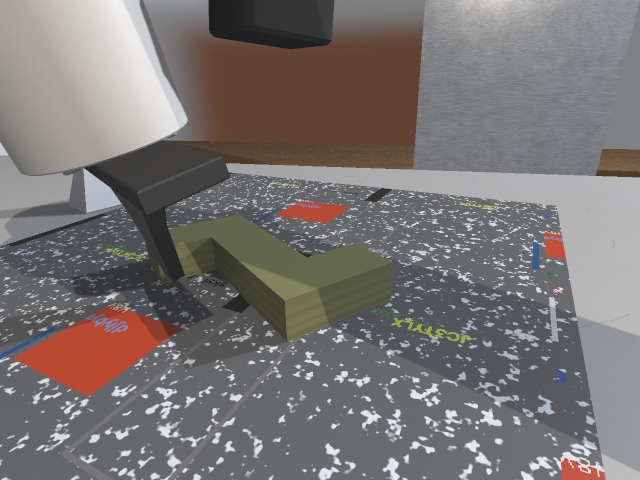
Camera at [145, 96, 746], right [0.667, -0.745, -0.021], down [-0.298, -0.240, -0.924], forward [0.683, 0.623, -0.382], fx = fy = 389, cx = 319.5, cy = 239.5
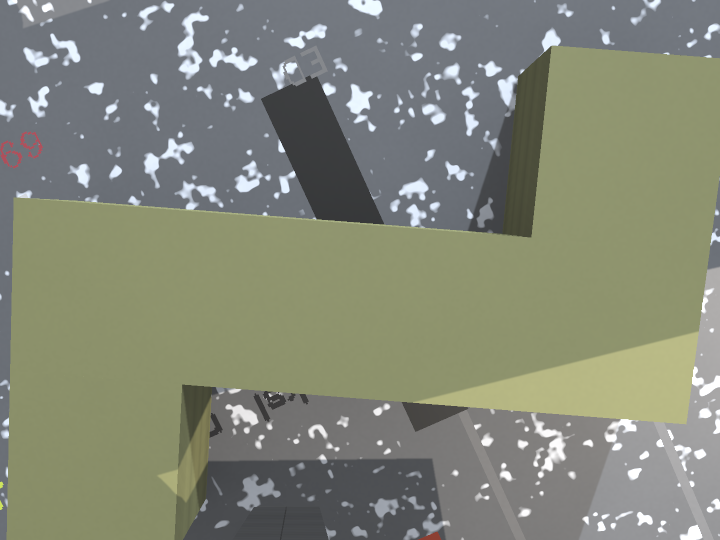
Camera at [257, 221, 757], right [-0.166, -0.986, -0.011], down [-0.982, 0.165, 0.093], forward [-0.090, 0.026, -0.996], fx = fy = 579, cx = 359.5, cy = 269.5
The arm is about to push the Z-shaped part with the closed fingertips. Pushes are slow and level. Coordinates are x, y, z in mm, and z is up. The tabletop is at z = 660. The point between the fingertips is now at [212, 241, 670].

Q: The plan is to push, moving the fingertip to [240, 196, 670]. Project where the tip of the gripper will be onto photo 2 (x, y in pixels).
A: [550, 294]

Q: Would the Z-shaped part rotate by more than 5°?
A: Yes.

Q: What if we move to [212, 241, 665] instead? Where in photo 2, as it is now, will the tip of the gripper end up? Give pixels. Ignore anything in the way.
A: [291, 503]
